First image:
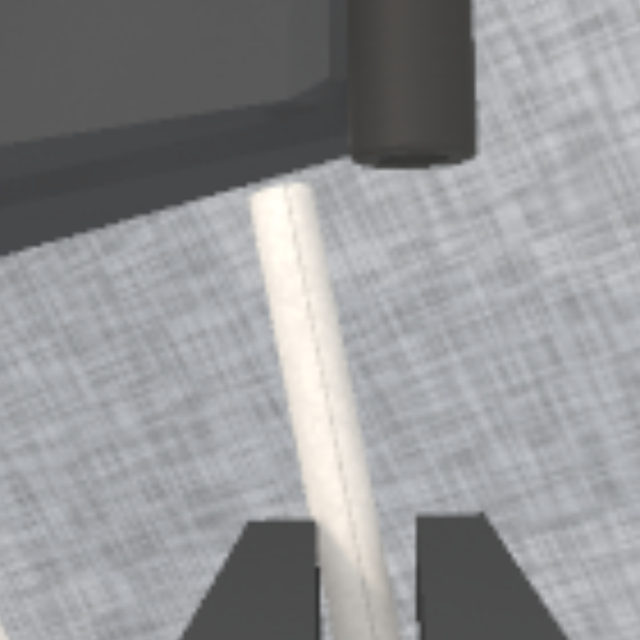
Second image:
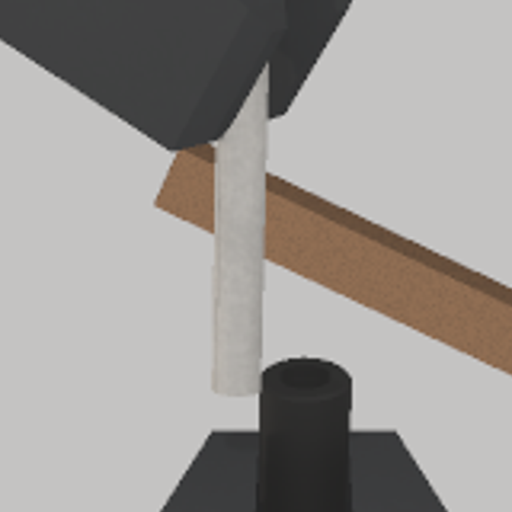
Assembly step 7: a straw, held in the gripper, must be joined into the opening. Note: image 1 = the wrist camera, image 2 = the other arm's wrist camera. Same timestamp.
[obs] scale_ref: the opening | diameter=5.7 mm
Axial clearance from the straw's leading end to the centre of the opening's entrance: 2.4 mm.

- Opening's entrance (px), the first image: [413, 159]
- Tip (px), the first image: [280, 193]
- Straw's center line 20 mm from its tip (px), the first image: [329, 447]
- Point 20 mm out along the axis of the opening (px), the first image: [423, 418]
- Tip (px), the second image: [236, 389]
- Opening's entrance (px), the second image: [305, 376]
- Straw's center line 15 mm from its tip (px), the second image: [239, 244]
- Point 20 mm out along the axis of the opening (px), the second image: [306, 200]
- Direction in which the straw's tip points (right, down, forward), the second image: [-0.03, 0.96, 0.26]
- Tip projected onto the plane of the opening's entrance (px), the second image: [236, 410]
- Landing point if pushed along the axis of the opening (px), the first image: [279, 162]
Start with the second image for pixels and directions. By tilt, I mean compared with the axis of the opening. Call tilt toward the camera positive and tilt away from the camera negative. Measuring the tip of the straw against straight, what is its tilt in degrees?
+11°
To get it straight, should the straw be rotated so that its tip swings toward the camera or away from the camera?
Away from the camera
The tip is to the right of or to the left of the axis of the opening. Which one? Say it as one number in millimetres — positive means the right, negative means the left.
-7
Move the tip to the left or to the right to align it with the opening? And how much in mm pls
7 mm right
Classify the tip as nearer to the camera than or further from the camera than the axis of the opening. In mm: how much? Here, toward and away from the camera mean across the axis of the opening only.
8 mm nearer
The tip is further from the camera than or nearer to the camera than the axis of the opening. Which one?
Nearer
